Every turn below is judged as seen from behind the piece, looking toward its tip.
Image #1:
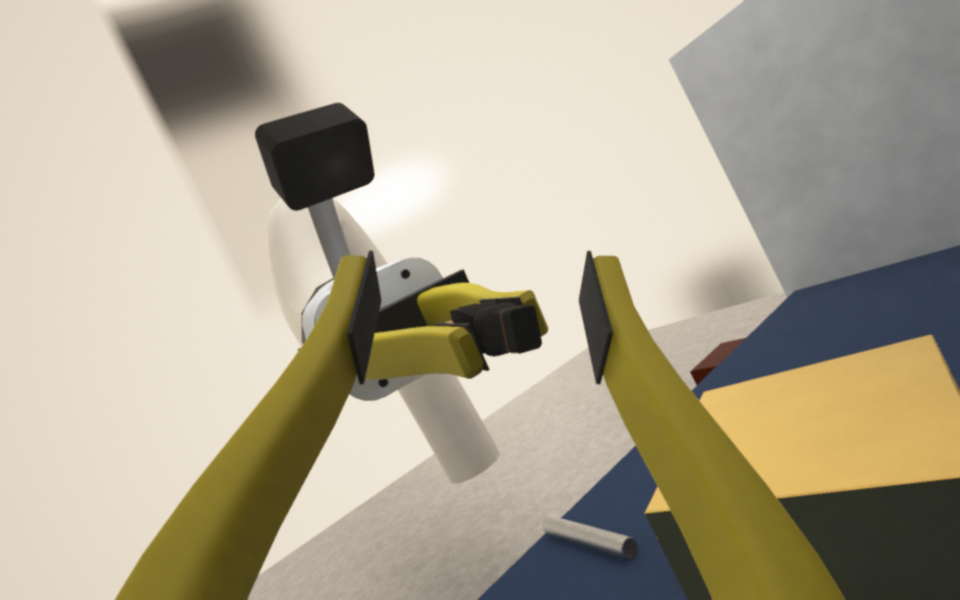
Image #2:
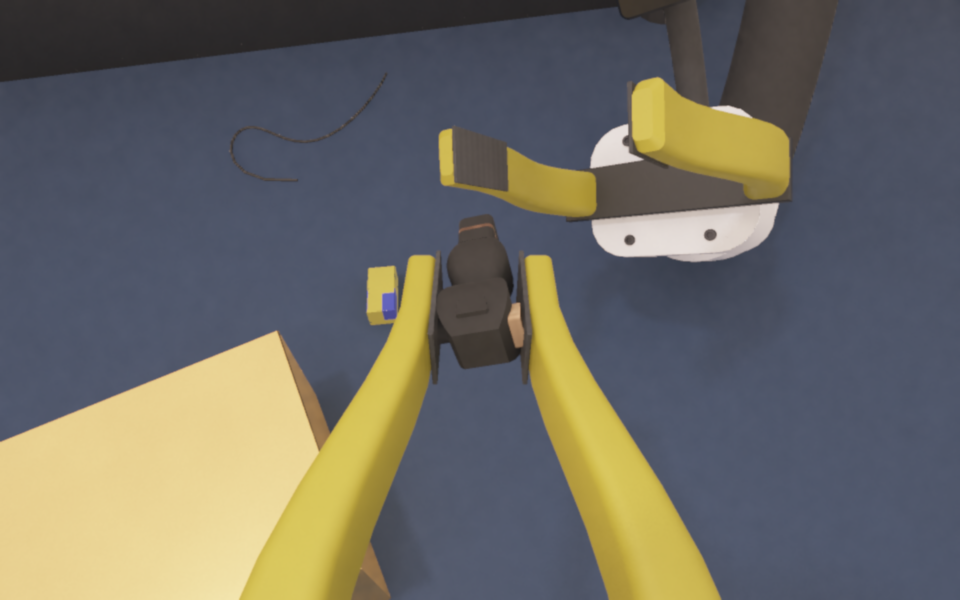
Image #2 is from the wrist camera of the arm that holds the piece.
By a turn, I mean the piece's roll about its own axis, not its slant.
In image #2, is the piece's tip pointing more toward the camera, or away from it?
Away

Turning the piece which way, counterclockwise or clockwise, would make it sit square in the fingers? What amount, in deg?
14 degrees clockwise
